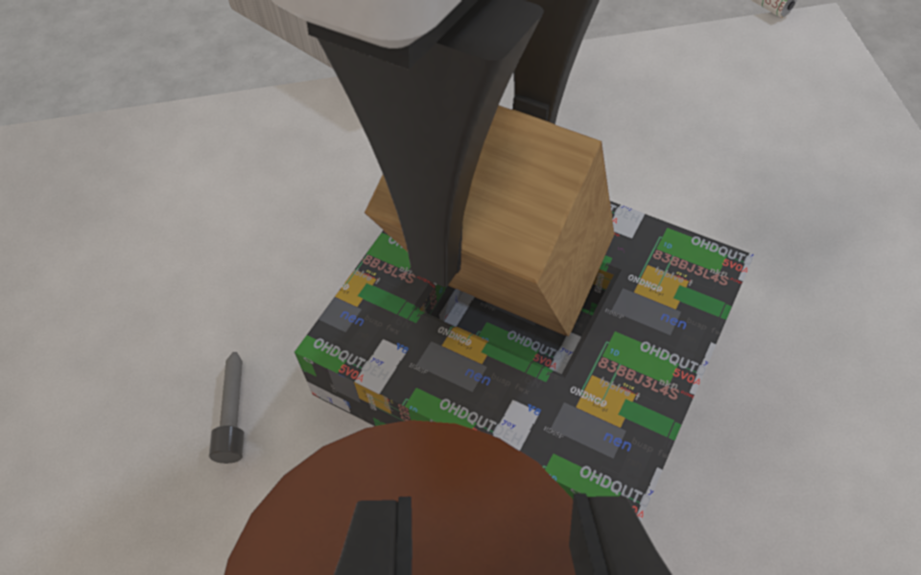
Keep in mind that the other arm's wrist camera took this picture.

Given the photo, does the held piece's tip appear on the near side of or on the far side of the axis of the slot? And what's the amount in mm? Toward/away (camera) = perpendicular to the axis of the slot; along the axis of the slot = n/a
7 mm to the far side
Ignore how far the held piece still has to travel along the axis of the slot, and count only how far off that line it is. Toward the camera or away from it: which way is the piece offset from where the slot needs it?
Away
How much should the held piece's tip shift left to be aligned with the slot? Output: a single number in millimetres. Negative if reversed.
3
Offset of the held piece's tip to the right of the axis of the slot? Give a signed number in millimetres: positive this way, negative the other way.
3
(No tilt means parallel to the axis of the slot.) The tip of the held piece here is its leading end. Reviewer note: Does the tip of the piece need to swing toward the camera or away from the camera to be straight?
The tip needs to swing 22° toward the camera.
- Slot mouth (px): (517, 289)
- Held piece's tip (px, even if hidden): (527, 259)
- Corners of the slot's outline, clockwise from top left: (478, 217), (614, 271), (561, 371), (419, 307)
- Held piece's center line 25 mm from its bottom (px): (516, 240)
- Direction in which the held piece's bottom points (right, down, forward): [0.22, 0.21, 0.95]
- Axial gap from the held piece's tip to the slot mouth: 9 mm
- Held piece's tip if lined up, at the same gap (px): (518, 274)
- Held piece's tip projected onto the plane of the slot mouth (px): (526, 273)
